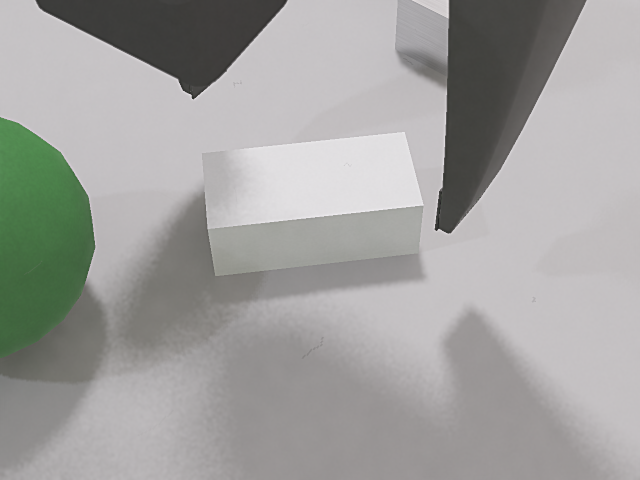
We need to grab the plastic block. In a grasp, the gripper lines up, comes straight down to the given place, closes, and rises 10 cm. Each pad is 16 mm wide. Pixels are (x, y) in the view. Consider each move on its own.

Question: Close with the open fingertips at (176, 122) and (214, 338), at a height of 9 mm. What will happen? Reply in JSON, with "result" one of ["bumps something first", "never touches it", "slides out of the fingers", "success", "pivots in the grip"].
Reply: {"result": "success"}

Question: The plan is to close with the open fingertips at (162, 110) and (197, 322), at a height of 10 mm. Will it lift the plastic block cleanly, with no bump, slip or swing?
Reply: No.
